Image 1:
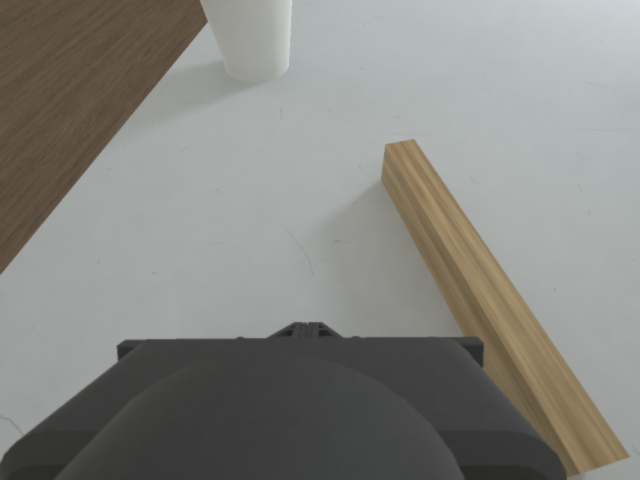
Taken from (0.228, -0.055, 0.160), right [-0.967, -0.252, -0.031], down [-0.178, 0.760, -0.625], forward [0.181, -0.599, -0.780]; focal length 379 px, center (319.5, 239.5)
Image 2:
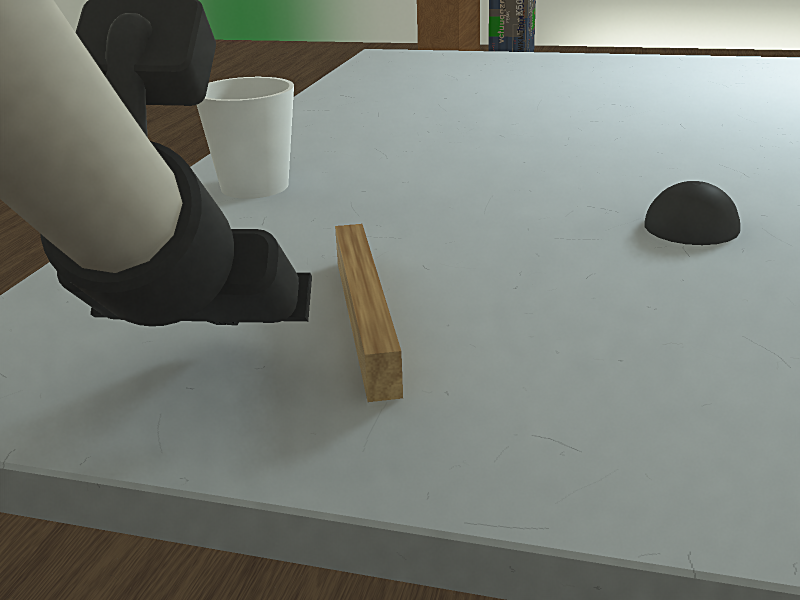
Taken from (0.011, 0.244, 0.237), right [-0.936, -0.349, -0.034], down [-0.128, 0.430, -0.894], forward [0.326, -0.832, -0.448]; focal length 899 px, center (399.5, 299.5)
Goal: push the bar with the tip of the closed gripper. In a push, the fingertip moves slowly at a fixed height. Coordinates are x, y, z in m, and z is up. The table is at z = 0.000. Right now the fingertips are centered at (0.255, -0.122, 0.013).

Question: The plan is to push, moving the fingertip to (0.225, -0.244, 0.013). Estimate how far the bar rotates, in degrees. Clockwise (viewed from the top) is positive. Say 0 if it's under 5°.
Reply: 15
